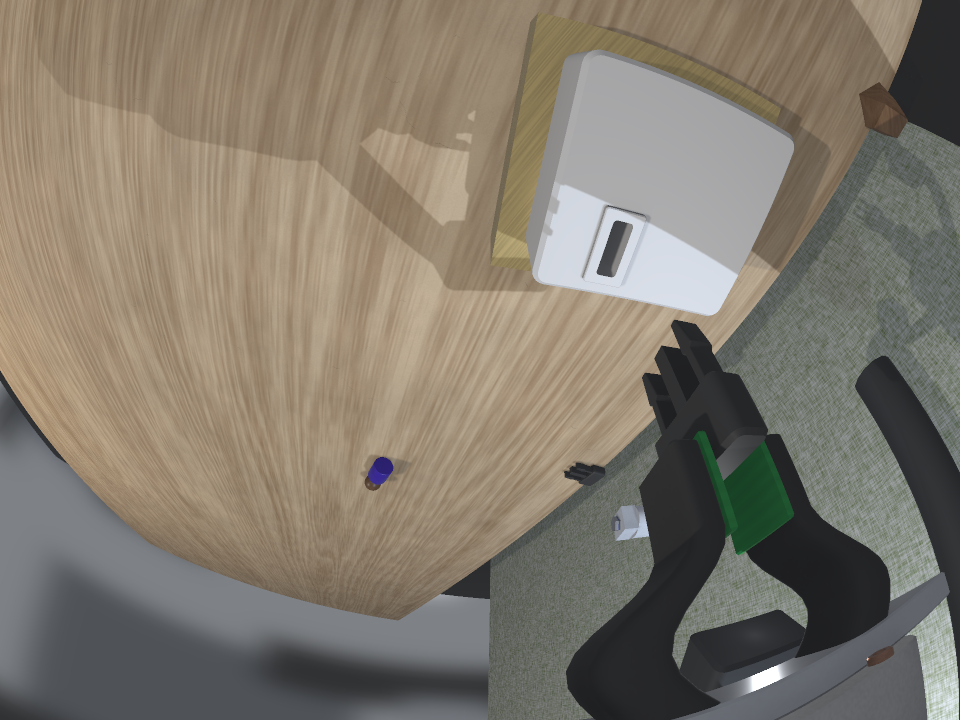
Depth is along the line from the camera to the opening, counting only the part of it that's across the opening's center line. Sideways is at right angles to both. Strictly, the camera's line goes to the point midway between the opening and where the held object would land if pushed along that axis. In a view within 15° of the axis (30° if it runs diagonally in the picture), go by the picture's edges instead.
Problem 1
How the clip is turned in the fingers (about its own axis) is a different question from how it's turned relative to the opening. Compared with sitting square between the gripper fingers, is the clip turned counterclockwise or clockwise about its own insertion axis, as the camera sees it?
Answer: Clockwise
